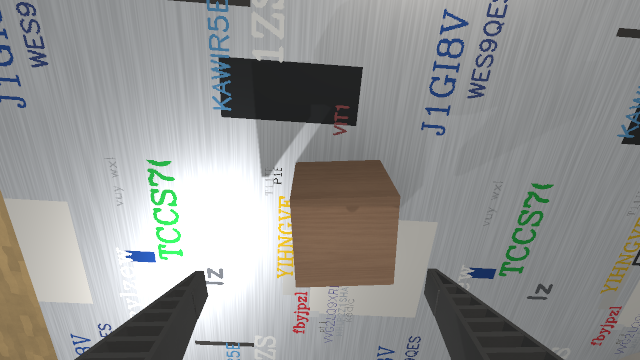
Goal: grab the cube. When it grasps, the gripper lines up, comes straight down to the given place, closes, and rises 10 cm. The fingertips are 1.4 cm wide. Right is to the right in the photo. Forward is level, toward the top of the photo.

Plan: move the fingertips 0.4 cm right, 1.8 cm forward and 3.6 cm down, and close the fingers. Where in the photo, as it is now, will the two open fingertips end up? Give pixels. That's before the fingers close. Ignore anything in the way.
[230, 211] and [416, 210]

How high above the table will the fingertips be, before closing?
2.0 cm

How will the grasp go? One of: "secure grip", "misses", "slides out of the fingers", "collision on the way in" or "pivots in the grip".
secure grip

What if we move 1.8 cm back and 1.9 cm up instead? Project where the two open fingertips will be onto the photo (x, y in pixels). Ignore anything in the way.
[198, 348] and [434, 344]

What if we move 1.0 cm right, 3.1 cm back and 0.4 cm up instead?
[232, 340] and [440, 337]

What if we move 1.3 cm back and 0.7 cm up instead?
[204, 316] and [425, 313]

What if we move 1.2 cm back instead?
[209, 303] and [422, 300]

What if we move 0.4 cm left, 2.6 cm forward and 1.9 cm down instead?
[202, 214] and [411, 212]
